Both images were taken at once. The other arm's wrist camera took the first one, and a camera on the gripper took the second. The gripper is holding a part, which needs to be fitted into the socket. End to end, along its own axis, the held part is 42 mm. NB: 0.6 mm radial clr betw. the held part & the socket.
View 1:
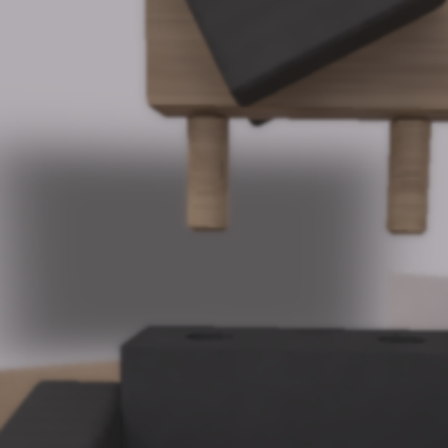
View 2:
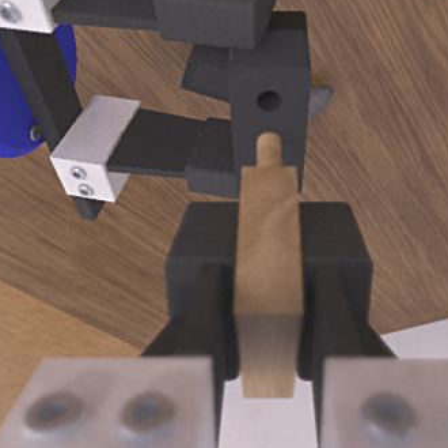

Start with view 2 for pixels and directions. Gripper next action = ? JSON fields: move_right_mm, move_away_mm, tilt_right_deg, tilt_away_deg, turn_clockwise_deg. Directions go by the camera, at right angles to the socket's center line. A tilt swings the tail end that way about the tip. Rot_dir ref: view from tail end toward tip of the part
{"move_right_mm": 0.0, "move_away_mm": 0.0, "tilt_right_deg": 0, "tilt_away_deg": 0, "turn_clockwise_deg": 0}
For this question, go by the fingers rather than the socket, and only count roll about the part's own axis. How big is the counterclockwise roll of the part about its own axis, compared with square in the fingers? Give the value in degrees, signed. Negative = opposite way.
0
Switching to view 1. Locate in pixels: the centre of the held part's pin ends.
(307, 233)
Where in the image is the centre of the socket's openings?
(305, 338)
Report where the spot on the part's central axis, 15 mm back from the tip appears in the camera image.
(309, 98)
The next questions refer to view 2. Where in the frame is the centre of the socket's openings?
(269, 138)
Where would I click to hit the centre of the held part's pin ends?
(269, 176)
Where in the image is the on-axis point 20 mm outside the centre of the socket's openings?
(269, 203)
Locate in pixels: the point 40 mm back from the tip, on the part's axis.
(268, 352)
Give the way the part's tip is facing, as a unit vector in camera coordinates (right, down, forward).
[0.00, -0.74, 0.67]
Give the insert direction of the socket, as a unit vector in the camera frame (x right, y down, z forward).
[0.00, -0.74, 0.67]
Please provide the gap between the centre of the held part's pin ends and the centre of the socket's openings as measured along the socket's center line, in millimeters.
12.4 mm
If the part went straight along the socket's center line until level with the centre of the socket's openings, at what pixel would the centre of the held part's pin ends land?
(269, 138)
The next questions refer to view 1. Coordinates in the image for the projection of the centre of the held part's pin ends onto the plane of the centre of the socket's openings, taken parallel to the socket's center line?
(305, 338)
